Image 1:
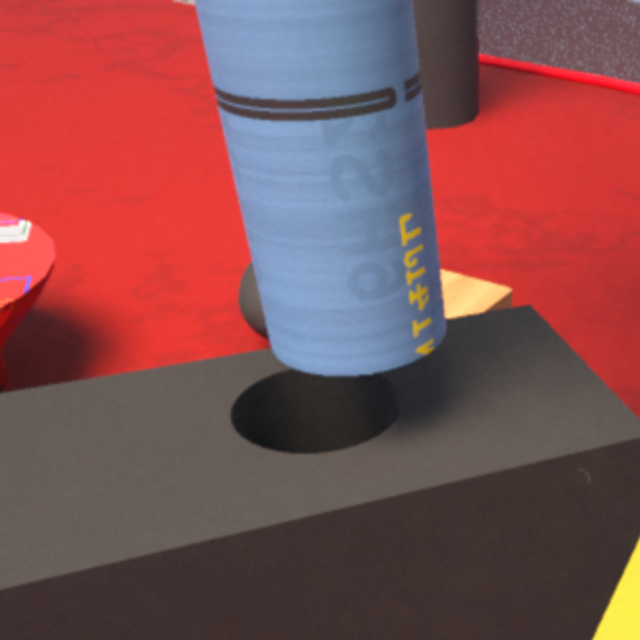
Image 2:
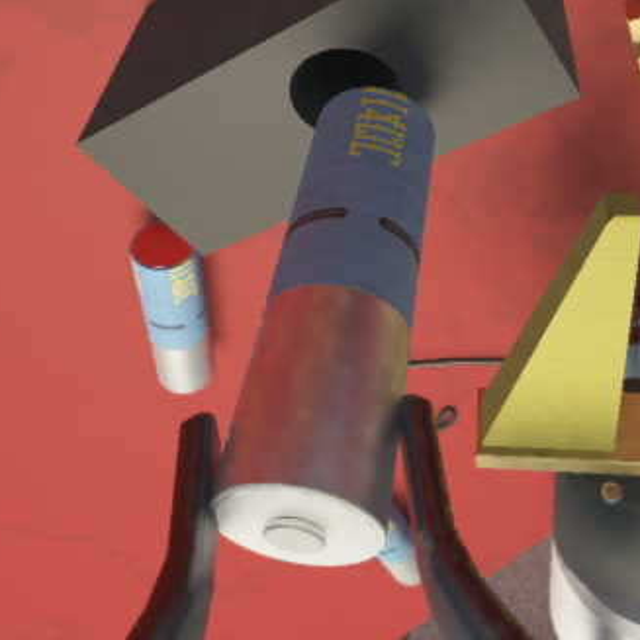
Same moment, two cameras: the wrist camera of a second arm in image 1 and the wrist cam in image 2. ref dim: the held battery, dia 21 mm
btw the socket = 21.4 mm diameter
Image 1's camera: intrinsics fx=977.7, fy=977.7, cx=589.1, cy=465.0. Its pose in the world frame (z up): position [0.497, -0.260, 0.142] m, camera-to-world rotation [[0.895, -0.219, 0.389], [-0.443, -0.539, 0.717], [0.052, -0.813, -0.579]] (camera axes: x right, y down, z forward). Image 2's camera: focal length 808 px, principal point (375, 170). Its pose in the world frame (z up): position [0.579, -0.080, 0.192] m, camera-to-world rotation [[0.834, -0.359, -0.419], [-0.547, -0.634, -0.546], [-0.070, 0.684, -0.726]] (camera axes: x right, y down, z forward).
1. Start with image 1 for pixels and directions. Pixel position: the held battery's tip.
(360, 335)
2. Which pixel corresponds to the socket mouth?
(317, 406)
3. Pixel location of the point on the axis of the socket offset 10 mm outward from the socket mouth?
(309, 337)
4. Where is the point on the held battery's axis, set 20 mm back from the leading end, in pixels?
(334, 173)
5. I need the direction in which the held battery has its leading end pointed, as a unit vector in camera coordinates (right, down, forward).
[0.01, 0.82, 0.58]
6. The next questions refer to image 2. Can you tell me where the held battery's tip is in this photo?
(376, 133)
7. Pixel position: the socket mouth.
(346, 95)
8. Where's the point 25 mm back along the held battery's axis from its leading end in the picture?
(354, 238)
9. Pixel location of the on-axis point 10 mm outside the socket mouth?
(340, 130)
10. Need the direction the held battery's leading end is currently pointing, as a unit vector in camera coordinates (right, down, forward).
[0.13, -0.68, 0.72]
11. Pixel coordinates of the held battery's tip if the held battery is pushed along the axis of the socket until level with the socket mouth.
(380, 95)
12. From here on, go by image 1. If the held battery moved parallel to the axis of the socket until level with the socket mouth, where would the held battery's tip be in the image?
(367, 410)
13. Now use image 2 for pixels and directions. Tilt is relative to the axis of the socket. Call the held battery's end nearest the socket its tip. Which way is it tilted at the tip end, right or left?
right
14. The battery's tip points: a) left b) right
b
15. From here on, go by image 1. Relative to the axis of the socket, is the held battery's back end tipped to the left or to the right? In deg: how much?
3° left
